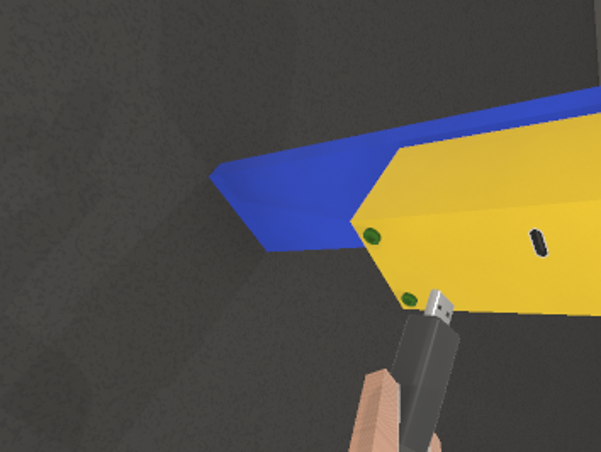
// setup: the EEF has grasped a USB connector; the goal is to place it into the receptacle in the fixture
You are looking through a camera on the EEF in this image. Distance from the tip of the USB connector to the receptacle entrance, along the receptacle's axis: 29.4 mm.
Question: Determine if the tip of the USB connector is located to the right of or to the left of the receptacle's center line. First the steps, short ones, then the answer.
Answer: Tip at [442, 297], receptacle at [538, 243]
Gap along the axis ≈ 29.4 mm
Pushed straight in, it lands at [488, 210]
Its miss has a component of 60.0 px to the left
Scale that way ≈ 4.03 px/mm
Offset = 60.0 / 4.03 = 14.9 mm
Final answer: left

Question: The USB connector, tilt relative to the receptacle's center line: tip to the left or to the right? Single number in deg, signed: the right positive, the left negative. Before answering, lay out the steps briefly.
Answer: Tip at [442, 297]
30 mm back along its center line: [405, 425]
If it were straight, that would be at [385, 408]
The difference has a component of 24.1 px to the right
At about 4.91 px/mm, that's 24.1 / 4.91 = 4.9 mm
Its rear end leans asin(4.9 / 30) = 9° that way, so its tip points to the left
Final answer: -9

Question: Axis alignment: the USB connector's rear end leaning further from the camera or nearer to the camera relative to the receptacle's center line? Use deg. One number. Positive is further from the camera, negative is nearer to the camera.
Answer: 12

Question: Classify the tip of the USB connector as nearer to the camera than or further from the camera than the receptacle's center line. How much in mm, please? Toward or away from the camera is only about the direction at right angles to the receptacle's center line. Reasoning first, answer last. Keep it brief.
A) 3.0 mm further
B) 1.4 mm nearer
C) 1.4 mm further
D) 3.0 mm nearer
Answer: Tip at [442, 297], receptacle at [538, 243]
Gap along the axis ≈ 29.4 mm
Pushed straight in, it lands at [488, 210]
Its miss has a component of 9.1 px nearer to the camera
Scale that way ≈ 2.99 px/mm
Offset = 9.1 / 2.99 = 3.0 mm
Final answer: D

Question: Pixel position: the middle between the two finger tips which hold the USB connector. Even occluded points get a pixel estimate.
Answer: [405, 406]
